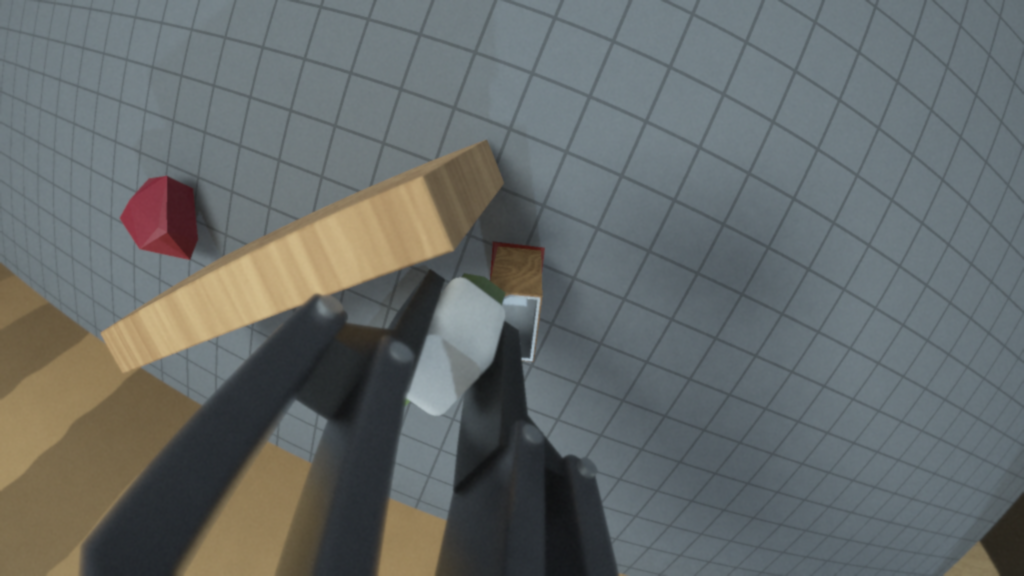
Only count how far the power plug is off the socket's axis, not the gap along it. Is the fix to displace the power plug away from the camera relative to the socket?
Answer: Yes
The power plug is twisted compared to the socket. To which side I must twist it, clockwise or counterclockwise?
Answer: Counterclockwise
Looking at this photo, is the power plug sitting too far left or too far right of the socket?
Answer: It's sitting too far left.
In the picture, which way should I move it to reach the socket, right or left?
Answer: right
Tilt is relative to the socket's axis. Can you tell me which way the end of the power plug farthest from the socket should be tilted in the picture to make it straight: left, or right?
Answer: Right
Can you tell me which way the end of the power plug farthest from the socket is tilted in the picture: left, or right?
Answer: Left
